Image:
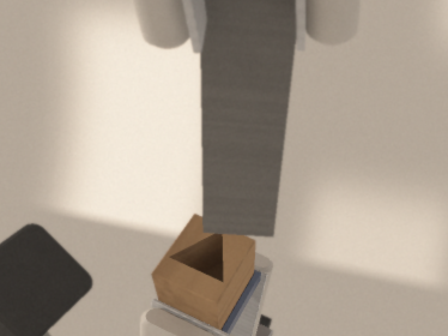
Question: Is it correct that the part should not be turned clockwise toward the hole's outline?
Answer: No
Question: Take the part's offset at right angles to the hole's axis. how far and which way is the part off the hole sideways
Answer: 8.0 mm right
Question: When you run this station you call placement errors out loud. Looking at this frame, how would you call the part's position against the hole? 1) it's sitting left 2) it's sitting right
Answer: 2
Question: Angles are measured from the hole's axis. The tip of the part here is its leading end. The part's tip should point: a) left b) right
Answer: b
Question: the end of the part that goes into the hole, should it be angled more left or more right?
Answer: right
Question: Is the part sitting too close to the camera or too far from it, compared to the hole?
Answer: Too close
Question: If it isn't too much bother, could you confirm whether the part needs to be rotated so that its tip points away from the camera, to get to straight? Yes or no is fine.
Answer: Yes
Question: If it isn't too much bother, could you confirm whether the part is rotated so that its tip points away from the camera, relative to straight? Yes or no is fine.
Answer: No
